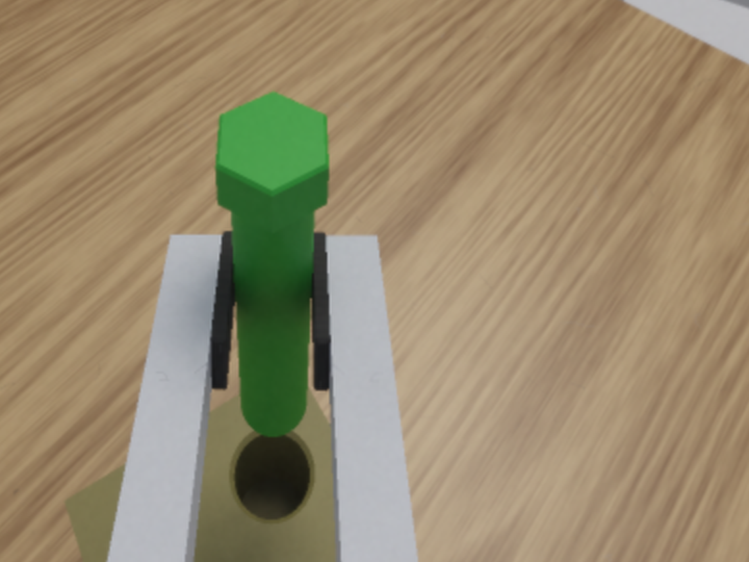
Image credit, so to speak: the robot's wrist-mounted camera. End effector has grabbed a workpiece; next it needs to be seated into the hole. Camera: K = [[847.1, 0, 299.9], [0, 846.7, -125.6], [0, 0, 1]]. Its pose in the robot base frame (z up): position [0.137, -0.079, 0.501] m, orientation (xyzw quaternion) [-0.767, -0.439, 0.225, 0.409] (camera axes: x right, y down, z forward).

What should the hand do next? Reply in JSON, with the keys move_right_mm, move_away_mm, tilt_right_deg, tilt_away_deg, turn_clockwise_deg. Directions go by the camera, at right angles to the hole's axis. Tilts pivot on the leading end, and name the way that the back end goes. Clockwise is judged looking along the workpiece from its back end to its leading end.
{"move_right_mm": -0.4, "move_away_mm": -0.6, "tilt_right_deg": 0, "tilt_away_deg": 0, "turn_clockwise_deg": 0}
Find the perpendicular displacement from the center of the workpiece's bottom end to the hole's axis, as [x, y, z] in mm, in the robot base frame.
[0.3, -0.7, 0.0]
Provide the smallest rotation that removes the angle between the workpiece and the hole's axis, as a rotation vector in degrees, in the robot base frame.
[0, 0, 0]
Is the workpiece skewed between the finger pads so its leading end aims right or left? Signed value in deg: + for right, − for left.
-0.1
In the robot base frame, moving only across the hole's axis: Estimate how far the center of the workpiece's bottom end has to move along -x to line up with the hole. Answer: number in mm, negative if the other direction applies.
-0.3
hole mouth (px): (272, 472)
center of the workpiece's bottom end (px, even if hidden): (273, 401)
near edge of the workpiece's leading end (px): (274, 433)
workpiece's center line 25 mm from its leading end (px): (273, 332)
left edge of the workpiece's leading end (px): (245, 402)
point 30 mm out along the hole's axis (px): (271, 403)
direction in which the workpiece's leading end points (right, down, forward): [-0.02, 0.83, 0.56]
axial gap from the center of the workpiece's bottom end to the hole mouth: 29.3 mm
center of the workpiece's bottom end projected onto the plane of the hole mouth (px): (274, 469)
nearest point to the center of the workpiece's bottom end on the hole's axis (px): (271, 405)
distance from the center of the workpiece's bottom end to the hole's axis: 0.7 mm
